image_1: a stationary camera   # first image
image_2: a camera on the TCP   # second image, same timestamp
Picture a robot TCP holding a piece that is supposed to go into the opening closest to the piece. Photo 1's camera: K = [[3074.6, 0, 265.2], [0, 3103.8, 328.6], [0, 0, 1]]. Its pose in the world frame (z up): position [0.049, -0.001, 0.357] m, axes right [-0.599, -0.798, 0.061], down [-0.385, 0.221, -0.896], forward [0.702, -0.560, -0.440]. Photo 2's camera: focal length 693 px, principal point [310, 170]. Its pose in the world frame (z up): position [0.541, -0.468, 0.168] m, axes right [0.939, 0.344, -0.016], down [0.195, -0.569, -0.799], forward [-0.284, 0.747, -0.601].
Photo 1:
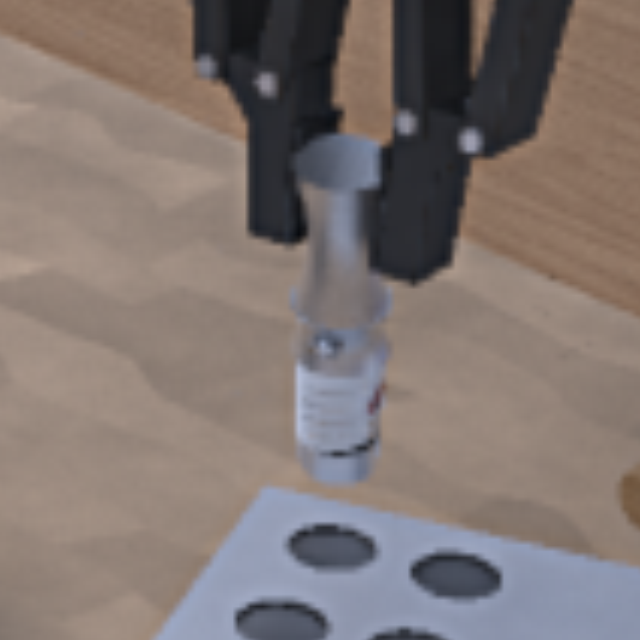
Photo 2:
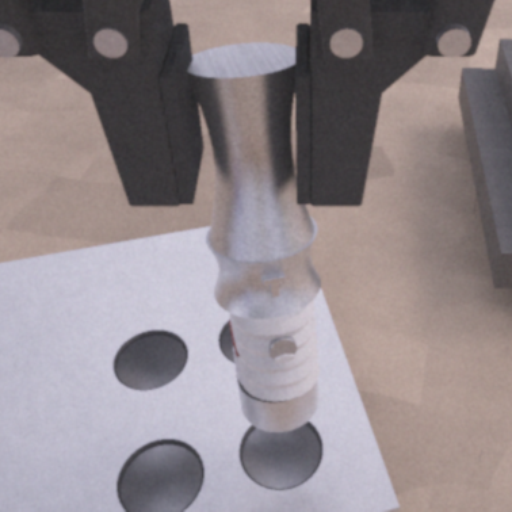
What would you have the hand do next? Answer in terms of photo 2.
Tilt the piece's rear end 12° toward the camera, pivoting on its lower end. Move the piece 0.6 mm left and 1.6 mm away from the camera. Then slide it straight in.
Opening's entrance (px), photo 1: [332, 547]
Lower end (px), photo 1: [339, 461]
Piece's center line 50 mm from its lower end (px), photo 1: [341, 275]
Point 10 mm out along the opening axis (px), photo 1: [335, 508]
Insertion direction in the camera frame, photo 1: [-0.06, 0.90, 0.44]
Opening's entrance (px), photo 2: [281, 449]
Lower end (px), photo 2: [280, 403]
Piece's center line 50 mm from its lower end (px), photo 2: [258, 203]
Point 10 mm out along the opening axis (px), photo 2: [279, 425]
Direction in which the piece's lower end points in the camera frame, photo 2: [0.06, 0.90, 0.43]
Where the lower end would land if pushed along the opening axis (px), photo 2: [284, 455]
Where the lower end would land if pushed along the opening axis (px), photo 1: [332, 543]

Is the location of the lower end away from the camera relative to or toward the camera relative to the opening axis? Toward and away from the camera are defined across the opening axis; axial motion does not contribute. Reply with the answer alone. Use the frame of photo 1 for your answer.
Away
